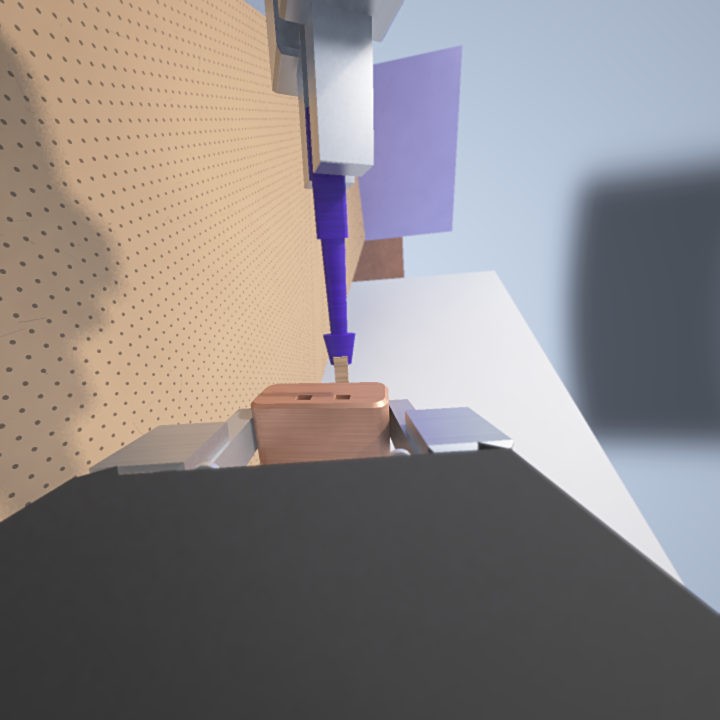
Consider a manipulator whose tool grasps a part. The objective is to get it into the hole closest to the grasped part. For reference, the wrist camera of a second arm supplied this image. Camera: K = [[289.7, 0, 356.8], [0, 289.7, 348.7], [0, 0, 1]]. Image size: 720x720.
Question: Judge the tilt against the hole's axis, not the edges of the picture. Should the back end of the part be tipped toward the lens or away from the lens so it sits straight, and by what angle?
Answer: Away from the lens, 6.9°
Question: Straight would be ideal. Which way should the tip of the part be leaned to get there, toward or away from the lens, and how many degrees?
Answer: Toward the lens, 6.9°
